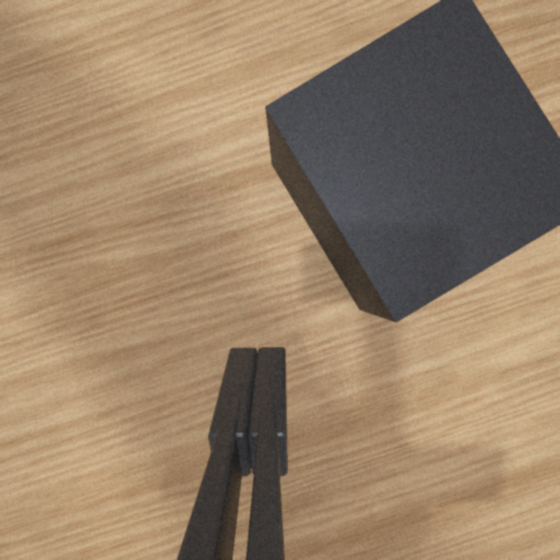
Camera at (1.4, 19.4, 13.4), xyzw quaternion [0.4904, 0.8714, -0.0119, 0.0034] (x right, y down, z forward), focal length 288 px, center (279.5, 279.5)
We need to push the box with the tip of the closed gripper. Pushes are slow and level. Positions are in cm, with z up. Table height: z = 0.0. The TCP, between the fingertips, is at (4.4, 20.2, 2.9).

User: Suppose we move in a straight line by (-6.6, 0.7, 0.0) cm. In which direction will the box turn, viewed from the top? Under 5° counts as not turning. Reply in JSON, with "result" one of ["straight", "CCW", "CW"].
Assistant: {"result": "straight"}

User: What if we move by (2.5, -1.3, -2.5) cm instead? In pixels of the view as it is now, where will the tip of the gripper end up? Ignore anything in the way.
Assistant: (211, 381)
